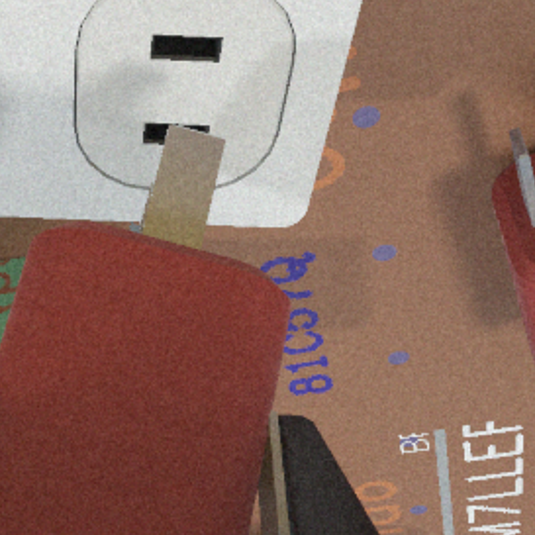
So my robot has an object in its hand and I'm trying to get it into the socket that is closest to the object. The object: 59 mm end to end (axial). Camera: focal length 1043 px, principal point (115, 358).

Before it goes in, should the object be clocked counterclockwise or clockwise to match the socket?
counterclockwise
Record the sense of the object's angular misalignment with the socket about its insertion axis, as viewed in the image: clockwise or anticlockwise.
clockwise
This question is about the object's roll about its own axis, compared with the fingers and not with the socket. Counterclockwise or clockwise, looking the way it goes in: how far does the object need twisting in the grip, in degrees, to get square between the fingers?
counterclockwise, 5 degrees
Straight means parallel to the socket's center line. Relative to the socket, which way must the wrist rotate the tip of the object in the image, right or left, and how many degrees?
Left, 14 degrees
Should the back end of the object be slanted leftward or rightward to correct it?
It should be slanted rightward.
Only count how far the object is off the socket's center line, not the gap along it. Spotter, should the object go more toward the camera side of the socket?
Yes
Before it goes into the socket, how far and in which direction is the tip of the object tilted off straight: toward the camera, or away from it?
16° toward the camera
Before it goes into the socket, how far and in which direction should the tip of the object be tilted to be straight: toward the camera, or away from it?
16° away from the camera
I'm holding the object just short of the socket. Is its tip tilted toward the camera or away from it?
Toward the camera.
